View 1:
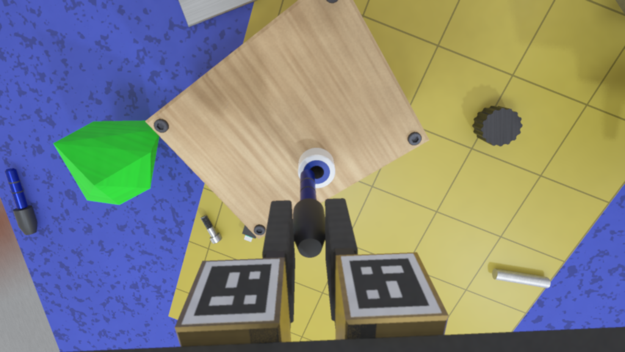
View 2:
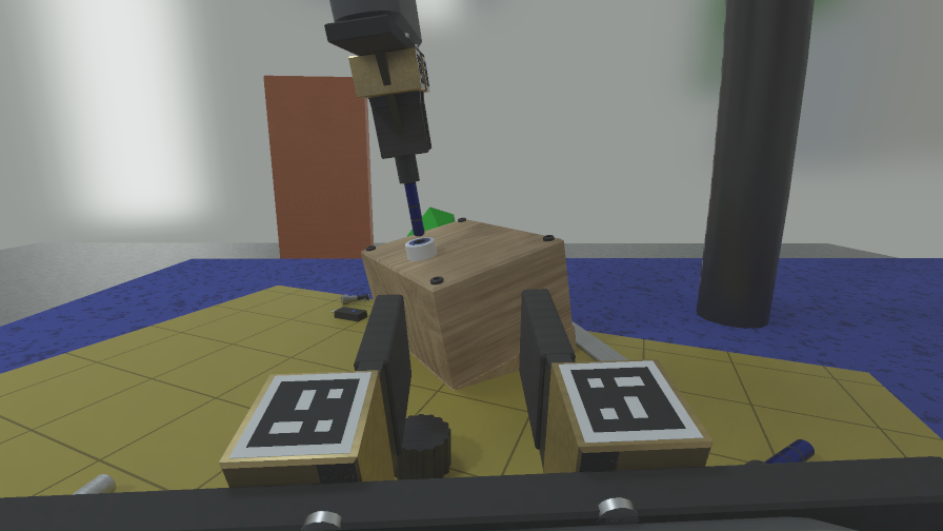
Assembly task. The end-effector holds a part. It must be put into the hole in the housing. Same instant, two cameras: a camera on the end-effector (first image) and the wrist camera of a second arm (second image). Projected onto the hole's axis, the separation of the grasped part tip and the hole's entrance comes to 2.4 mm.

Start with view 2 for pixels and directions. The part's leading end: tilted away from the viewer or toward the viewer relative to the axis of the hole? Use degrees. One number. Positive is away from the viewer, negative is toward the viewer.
2

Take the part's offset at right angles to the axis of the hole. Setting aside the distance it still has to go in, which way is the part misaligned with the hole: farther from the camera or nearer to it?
Farther

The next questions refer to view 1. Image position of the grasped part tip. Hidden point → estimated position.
[307, 175]

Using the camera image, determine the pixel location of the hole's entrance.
[316, 172]

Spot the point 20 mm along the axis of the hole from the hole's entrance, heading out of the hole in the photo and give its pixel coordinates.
[317, 195]

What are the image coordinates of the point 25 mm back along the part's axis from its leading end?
[308, 204]

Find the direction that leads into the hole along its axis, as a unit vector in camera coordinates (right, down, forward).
[-0.01, -0.46, 0.89]

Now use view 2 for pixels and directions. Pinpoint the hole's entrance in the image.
[419, 241]

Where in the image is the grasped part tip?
[419, 235]

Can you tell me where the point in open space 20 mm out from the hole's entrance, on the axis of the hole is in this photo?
[412, 206]

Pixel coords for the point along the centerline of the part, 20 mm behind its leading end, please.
[413, 200]

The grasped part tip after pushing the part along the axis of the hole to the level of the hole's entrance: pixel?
[420, 239]

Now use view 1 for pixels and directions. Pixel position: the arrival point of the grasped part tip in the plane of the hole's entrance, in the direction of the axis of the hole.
[307, 172]

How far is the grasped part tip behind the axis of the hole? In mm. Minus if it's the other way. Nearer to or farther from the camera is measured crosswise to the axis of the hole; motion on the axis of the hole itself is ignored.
0.1
